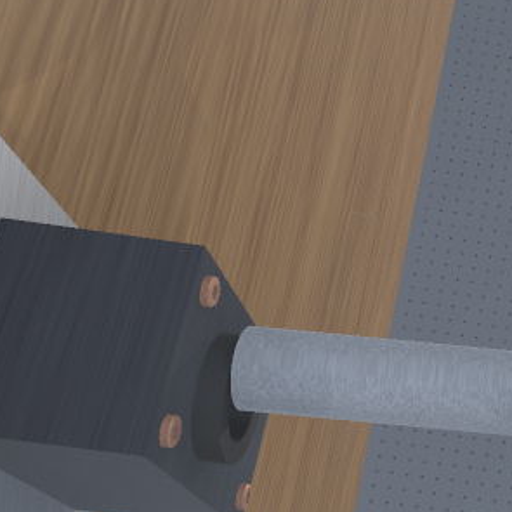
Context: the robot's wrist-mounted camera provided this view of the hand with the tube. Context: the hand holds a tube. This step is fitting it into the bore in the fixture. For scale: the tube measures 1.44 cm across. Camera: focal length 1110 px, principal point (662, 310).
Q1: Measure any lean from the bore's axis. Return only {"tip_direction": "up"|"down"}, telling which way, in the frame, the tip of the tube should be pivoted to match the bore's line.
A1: {"tip_direction": "up"}

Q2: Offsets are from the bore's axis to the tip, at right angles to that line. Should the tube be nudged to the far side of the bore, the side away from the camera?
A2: Yes

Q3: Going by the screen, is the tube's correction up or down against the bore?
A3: The correction is down on the screen.

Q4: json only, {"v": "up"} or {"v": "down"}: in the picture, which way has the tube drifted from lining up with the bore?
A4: {"v": "up"}
